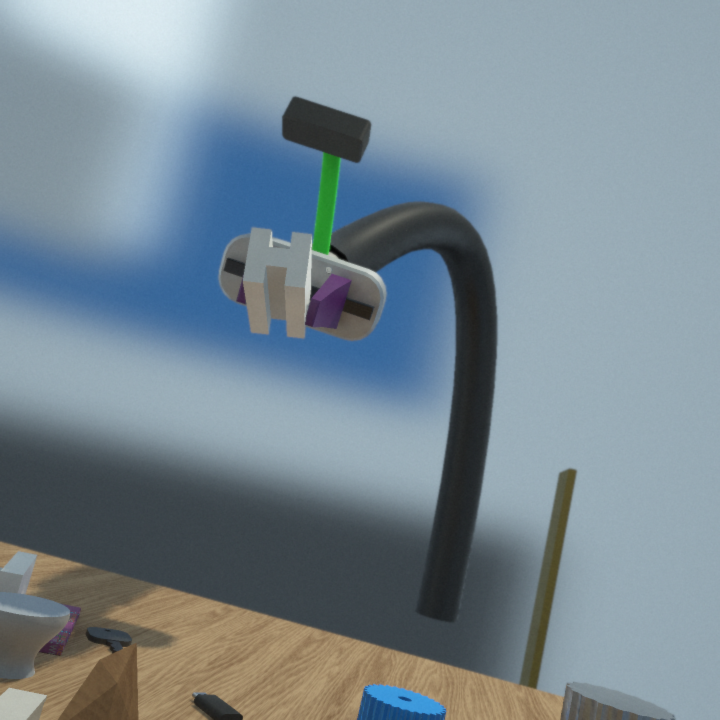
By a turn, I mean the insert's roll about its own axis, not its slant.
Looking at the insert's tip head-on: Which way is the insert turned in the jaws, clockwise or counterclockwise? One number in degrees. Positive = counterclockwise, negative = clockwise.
13
